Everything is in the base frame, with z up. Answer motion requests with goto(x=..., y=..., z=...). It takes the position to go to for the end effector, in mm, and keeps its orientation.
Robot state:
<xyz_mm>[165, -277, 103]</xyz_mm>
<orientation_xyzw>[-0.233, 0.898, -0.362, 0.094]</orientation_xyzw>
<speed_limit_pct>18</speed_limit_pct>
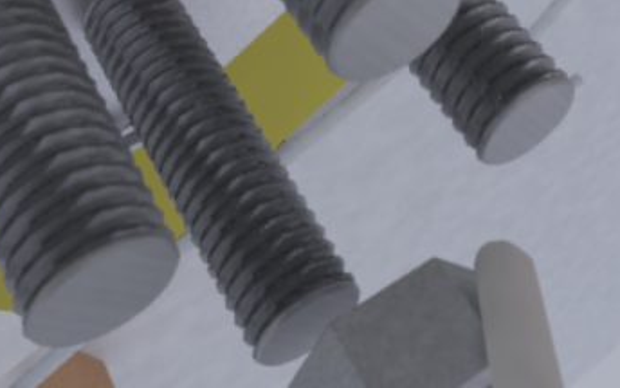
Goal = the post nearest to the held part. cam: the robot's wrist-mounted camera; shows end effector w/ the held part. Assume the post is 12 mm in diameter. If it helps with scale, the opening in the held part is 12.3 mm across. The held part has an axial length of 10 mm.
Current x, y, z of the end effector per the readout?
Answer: [165, -277, 103]
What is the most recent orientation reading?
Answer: [-0.233, 0.898, -0.362, 0.094]
